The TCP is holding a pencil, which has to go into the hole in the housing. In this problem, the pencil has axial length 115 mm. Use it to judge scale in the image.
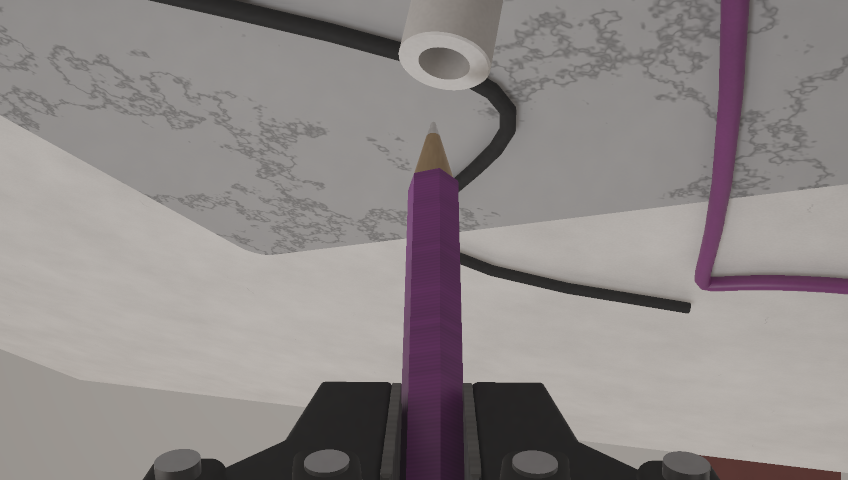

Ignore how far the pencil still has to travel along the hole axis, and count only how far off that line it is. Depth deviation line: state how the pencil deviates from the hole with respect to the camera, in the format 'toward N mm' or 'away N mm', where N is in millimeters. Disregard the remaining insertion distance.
away 1 mm
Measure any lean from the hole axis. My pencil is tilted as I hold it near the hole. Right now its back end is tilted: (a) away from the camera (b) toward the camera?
b
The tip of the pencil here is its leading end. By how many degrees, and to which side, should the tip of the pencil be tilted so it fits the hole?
8° to the right
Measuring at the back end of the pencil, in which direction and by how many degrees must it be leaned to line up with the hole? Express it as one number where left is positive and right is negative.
+8°
